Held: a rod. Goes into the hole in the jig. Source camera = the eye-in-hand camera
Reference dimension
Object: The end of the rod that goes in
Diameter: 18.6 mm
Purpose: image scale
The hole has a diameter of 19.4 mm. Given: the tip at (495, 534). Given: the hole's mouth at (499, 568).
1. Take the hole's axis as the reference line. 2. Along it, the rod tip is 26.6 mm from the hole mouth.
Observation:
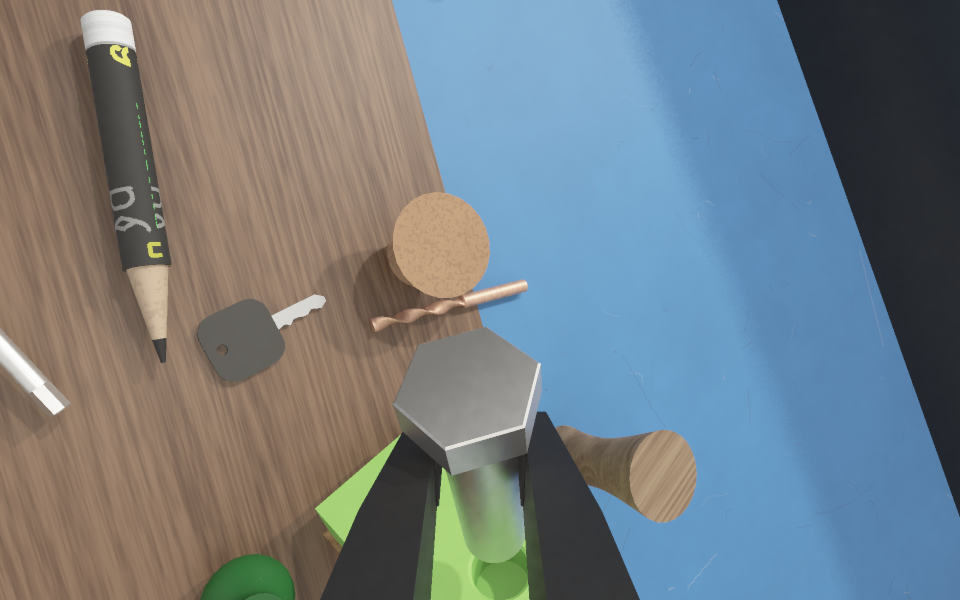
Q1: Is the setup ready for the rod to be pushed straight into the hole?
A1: Yes. It's lined up and straight, so guide it straight in.
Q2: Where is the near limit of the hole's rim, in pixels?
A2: (505, 598)
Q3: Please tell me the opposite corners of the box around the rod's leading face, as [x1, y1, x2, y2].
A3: [470, 511, 519, 558]
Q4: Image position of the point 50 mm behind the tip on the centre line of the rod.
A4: (479, 448)
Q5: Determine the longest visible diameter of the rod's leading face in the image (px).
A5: 49 px
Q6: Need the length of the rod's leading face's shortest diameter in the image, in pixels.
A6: 47 px
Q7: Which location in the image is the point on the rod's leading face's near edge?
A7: (499, 558)
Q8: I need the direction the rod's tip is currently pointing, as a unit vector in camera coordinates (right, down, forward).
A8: [0.09, 0.69, 0.72]
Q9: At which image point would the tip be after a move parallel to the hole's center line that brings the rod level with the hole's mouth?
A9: (501, 567)
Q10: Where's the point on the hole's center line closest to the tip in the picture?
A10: (493, 534)
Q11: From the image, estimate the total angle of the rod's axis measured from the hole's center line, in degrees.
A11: 0°
